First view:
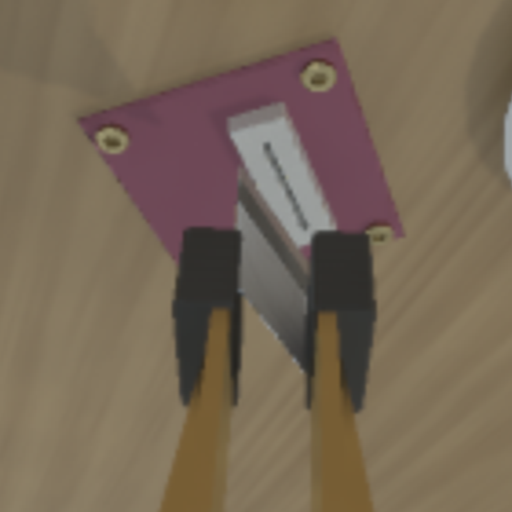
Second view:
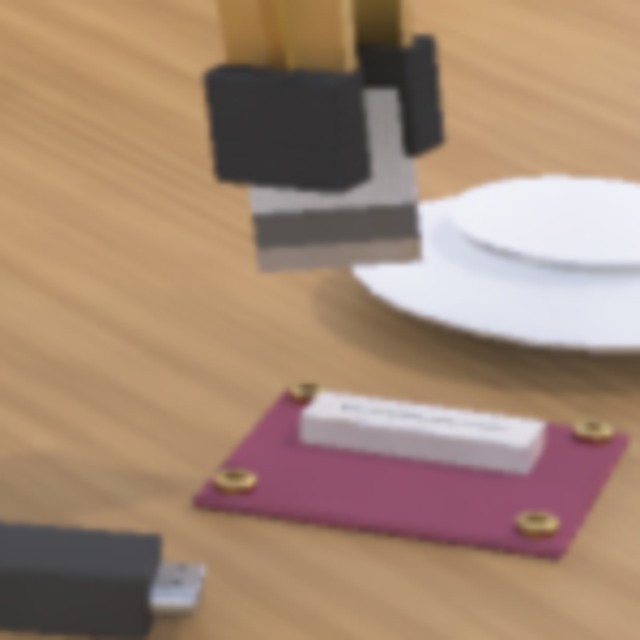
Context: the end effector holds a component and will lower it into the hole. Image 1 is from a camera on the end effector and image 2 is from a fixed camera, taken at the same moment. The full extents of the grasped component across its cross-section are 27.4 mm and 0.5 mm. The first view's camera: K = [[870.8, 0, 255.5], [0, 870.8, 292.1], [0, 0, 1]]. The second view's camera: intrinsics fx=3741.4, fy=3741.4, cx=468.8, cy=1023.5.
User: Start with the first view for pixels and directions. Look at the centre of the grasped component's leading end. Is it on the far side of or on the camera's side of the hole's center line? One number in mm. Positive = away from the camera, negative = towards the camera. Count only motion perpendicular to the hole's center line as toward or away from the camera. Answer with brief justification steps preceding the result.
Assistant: The first view: leading end at (277, 219), hole at (286, 189)
The second view: leading end at (341, 267), hole at (423, 417)
Let g be the gap along the axis, d the offset away from the first view's camera, and s the offset to the right in the first view
s ≈ -2.3 mm
In the first view it looks 5.3 mm out along the axis: 0.71 g + 0.7 d + 0.01 s = 5.3
In the second view it looks 23.4 mm out along the axis: 0.94 g - 0.16 d + 0.3 s = 23.4
Solving: g = 23.0 mm, d = -15.7 mm
Answer: -15.7
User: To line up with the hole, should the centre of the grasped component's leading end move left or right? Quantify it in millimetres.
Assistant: Right, 2.3 mm
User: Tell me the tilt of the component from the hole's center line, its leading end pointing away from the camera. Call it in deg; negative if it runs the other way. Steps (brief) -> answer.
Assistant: Leading end at (277, 219)
20 mm back along its center line: (274, 294)
If it were straight, that would be at (282, 304)
The difference has a component of 9.6 px towards the camera
At about 3.52 px/mm, that's 9.6 / 3.52 = 2.7 mm
Its back end leans asin(2.7 / 20) = 8° that way, so its leading end points away from the camera
Answer: 8
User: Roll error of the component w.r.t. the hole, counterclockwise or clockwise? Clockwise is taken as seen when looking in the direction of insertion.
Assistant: Counterclockwise
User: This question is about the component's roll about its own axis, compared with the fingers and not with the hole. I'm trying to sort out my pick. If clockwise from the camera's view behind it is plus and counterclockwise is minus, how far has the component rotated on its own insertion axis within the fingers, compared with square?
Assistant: -29°
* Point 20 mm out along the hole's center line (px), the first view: (291, 260)
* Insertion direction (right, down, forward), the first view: [-0.03, -0.79, 0.61]
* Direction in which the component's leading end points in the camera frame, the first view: [0.04, -0.70, 0.71]
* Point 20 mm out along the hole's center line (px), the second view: (430, 301)
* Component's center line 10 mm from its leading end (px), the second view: (334, 207)
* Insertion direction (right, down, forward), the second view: [-0.06, 0.87, 0.49]
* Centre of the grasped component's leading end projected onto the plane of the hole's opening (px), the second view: (335, 400)
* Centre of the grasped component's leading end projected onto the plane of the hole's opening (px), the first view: (272, 135)
